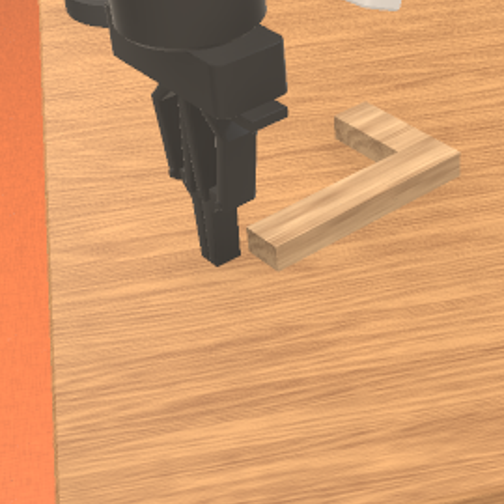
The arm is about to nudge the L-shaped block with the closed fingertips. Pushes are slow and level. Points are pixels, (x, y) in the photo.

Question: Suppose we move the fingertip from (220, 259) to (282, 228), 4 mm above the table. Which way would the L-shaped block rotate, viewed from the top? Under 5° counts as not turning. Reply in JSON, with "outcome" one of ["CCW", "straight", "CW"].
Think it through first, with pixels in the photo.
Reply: In the photo, it goes mostly right.
The center of mass is at (365, 180). Projected to the push's height, it's at (365, 186).
The push's line passes through the center of mass.
Pushing right, through the center of mass, slides it with almost no turn.
Answer: {"outcome": "straight"}
